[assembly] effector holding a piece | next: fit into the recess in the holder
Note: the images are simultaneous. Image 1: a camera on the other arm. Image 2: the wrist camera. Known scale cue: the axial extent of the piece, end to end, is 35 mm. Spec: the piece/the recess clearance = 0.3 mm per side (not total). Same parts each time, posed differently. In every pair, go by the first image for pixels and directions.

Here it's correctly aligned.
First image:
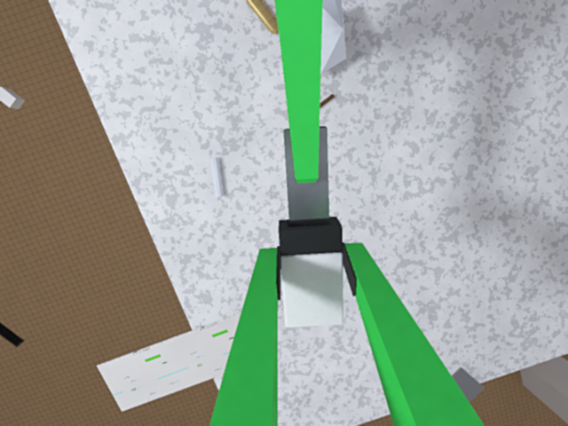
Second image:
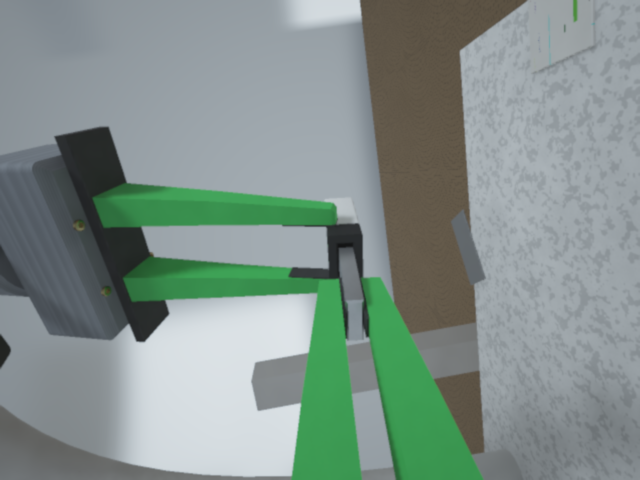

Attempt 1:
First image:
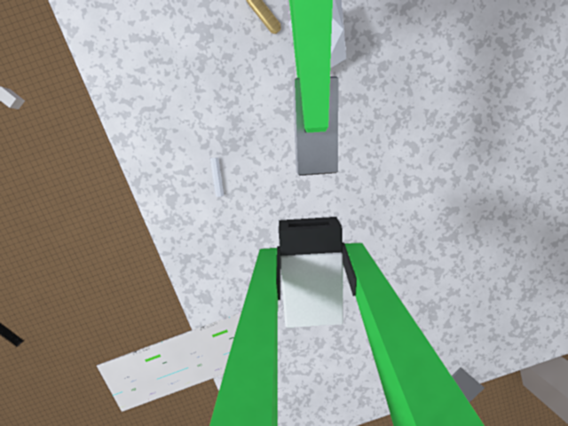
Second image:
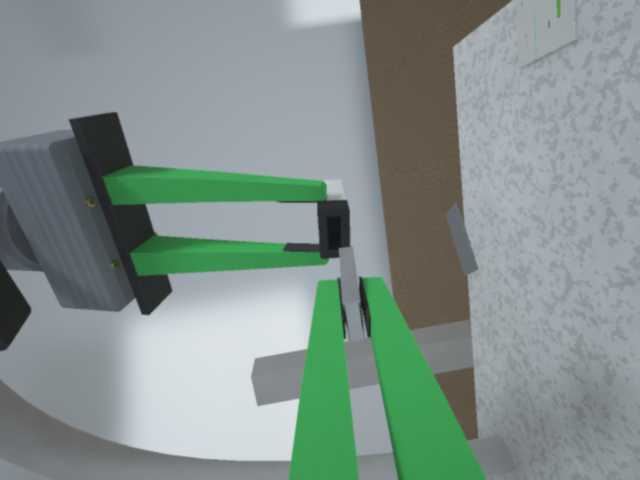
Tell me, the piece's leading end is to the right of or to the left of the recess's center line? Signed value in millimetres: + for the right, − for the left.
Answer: 4

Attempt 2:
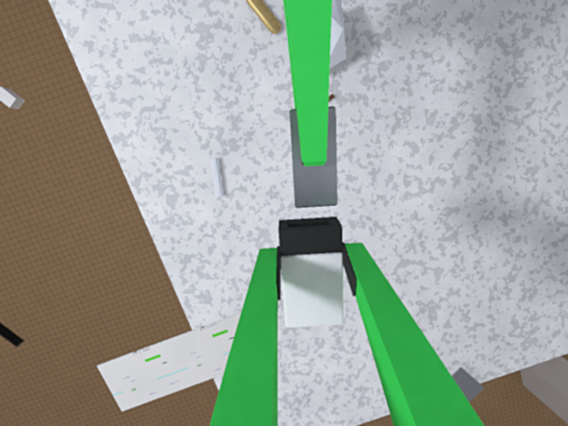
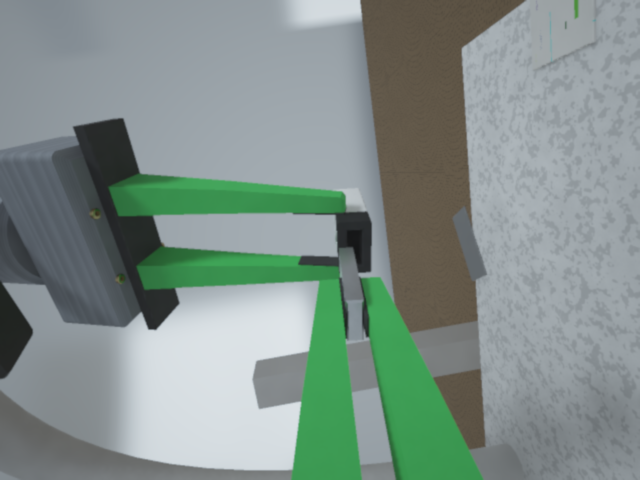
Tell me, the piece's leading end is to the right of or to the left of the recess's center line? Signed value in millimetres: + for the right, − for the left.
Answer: 3

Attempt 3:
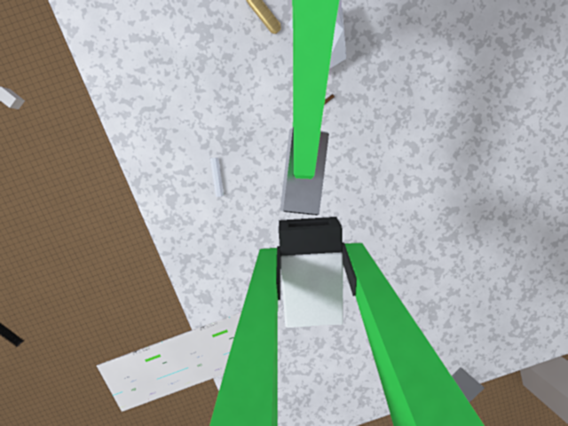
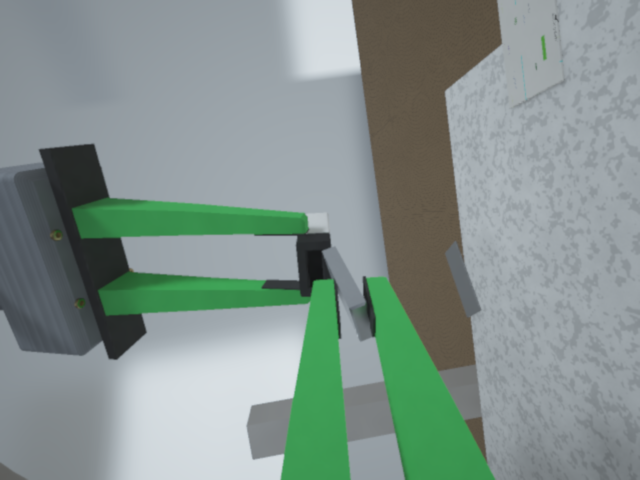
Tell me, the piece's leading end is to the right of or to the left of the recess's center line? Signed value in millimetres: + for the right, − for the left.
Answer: -4
